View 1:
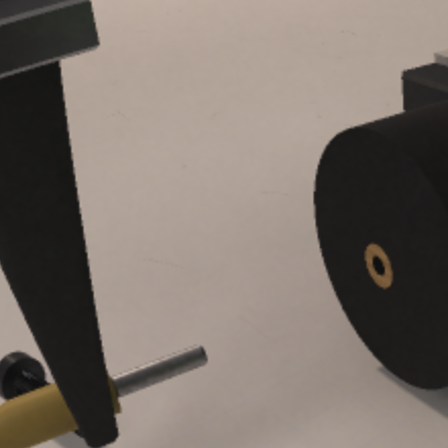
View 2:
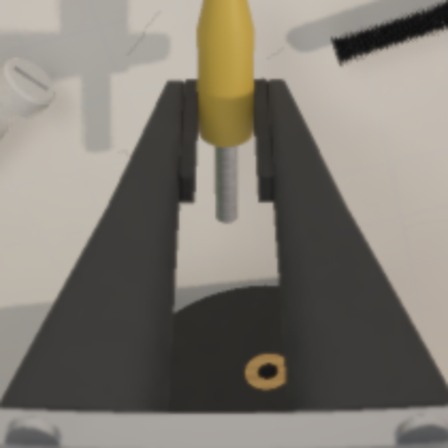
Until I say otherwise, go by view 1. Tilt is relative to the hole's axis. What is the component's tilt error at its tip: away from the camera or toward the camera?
The tip is off by 8° toward the camera.
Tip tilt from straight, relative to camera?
8° toward the camera.
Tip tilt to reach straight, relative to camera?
8° away from the camera.
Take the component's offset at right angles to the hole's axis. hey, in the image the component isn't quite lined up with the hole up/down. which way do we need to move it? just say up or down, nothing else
up
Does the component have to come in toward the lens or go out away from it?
out
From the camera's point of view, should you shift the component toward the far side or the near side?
The far side
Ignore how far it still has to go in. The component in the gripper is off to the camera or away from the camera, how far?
To the camera, 1.3 mm.
